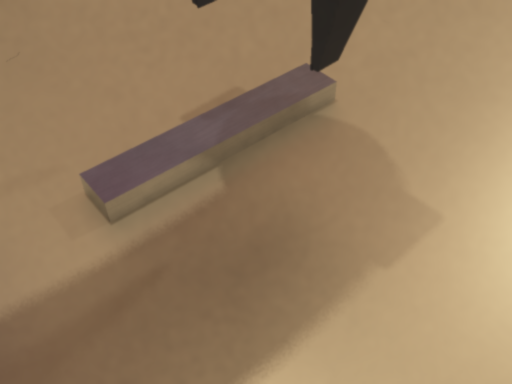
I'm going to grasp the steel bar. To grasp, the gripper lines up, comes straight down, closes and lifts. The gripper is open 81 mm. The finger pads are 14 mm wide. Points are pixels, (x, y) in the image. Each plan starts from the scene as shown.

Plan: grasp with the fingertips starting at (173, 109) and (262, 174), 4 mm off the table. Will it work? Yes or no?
Yes

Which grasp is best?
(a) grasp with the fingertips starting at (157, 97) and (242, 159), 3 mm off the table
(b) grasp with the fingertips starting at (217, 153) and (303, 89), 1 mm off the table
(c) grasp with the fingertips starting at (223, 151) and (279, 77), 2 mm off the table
(a)

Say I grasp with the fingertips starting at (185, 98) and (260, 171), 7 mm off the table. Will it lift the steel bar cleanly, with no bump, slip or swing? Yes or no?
Yes

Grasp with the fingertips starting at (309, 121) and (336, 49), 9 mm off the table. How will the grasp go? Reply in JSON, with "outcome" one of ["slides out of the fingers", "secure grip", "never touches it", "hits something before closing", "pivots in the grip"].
{"outcome": "slides out of the fingers"}

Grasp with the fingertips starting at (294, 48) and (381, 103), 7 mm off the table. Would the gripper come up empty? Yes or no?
Yes

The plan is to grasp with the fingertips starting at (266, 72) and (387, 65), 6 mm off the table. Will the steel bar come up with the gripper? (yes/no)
no

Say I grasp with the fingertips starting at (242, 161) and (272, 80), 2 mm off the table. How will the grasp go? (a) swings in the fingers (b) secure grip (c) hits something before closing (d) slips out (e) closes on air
a

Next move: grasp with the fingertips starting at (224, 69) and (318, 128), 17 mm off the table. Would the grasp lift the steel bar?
No.

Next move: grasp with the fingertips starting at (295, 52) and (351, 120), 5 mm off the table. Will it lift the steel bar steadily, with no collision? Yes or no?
No

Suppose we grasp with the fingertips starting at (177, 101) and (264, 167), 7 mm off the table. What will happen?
It's held firmly, and lifts cleanly.

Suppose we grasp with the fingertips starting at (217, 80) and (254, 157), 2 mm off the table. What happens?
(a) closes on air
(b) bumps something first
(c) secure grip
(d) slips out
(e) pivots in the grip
e
